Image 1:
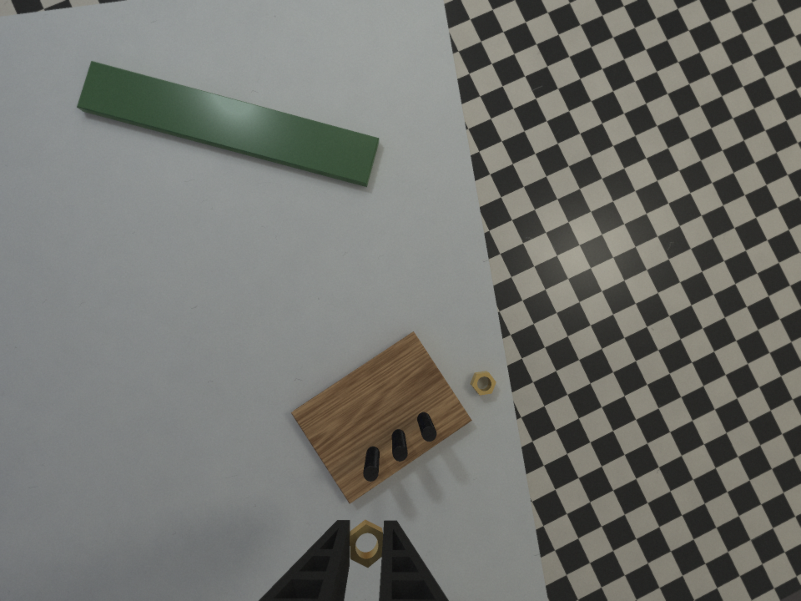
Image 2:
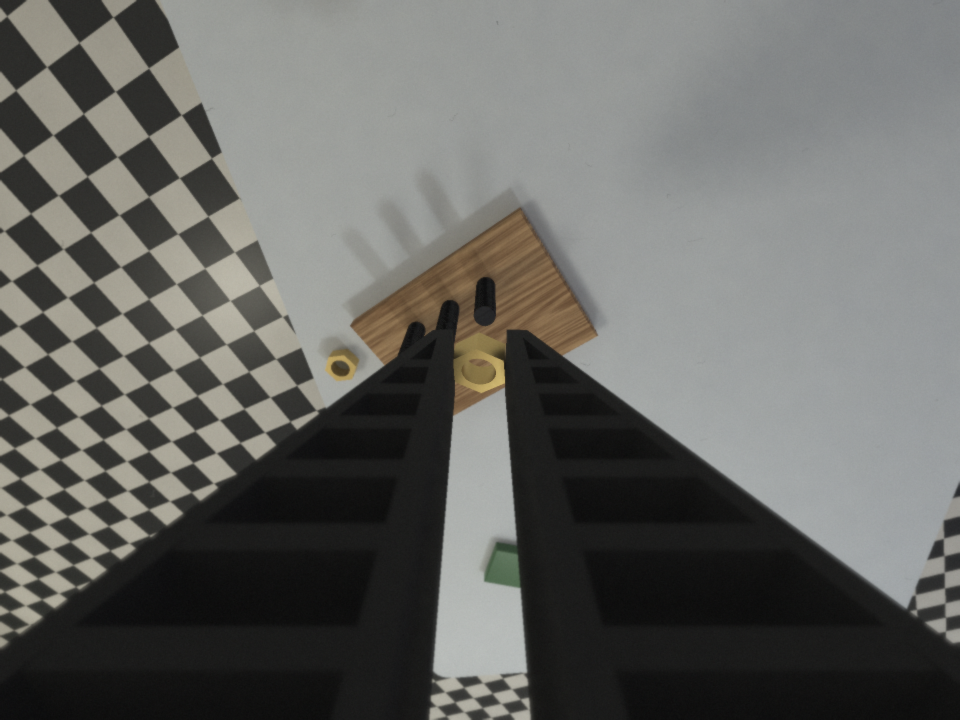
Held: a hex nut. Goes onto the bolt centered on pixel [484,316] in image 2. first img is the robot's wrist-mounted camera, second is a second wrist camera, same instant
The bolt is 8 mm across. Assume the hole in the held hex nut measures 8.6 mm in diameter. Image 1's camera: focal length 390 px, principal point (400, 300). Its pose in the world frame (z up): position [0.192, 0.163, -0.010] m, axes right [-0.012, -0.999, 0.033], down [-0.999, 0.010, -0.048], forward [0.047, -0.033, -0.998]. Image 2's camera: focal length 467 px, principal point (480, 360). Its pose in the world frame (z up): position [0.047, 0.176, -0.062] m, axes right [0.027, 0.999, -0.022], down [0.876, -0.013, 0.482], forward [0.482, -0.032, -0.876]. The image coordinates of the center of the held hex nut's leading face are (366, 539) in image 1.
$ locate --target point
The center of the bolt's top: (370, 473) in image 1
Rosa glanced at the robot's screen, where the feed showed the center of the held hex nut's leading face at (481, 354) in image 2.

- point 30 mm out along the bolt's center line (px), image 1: (367, 501)
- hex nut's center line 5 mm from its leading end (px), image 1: (366, 544)
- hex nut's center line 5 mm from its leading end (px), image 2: (479, 367)
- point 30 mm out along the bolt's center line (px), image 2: (483, 357)
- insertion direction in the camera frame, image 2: [0.02, -0.48, 0.88]
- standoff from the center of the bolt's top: 44.1 mm
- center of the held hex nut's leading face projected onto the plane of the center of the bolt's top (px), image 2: (484, 293)
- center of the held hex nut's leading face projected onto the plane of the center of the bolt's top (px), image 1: (370, 490)
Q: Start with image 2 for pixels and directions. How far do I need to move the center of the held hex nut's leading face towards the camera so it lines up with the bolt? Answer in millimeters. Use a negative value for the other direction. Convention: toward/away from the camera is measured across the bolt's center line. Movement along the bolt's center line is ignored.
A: -8.4
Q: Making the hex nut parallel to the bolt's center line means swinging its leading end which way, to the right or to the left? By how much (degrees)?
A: 5 deg left
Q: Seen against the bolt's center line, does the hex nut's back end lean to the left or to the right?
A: left
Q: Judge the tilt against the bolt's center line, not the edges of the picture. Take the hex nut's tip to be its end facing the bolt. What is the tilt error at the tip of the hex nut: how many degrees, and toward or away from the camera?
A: 12° toward the camera
